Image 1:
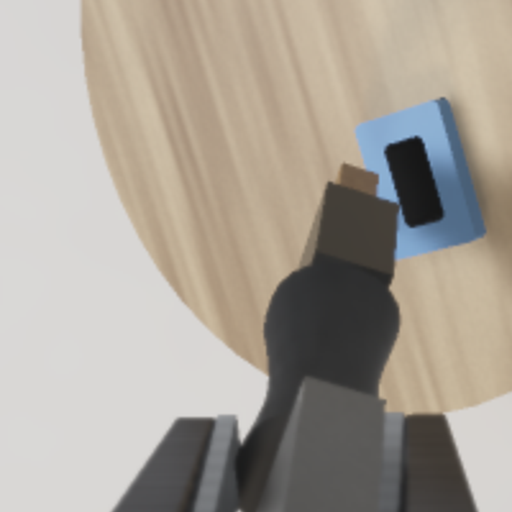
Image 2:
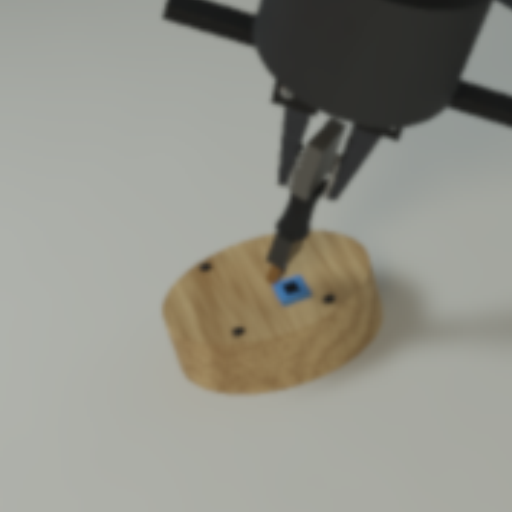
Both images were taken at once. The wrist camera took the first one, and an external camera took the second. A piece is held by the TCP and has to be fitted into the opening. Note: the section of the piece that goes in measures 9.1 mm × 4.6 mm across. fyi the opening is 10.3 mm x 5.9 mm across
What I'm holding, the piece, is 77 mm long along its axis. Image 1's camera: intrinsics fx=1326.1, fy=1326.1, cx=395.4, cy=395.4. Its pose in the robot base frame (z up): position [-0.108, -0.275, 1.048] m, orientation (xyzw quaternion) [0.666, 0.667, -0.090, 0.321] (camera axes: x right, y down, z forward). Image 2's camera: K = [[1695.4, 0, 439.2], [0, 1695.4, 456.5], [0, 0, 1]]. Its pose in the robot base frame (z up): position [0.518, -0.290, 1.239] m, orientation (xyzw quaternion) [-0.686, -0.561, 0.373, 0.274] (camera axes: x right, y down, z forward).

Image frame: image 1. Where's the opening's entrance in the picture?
(414, 182)
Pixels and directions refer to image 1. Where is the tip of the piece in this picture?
(349, 199)
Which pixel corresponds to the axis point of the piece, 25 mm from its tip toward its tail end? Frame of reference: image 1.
(333, 311)
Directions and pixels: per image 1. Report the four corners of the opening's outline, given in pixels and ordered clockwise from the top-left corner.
(382, 146), (421, 134), (446, 219), (406, 229)
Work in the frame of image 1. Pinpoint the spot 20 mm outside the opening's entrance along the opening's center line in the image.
(313, 216)
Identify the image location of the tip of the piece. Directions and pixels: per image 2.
(275, 277)
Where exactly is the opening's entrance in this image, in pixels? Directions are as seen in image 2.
(291, 287)
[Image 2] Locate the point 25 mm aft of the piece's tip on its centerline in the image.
(291, 233)
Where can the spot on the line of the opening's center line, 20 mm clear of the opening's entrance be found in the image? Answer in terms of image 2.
(278, 244)
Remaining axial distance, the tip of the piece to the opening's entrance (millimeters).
6.7 mm
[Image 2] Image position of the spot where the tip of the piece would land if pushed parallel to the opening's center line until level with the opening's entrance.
(279, 291)
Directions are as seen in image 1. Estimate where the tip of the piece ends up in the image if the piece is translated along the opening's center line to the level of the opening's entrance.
(381, 189)
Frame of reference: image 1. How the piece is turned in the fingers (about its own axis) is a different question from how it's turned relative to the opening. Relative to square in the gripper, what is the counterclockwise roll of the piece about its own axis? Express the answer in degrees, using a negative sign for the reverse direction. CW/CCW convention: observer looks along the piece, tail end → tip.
-21
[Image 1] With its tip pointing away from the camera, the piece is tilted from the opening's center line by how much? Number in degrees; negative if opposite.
24
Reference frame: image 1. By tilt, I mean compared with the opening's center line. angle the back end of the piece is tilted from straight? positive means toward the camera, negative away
+24°
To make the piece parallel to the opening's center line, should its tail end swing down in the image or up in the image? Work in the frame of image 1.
up
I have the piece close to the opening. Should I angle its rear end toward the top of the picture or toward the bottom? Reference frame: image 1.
Top
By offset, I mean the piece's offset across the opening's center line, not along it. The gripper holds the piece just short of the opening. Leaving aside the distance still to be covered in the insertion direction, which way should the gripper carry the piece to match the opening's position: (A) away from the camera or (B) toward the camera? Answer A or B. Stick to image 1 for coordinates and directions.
B
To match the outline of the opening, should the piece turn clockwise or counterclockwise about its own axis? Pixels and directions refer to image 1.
counterclockwise
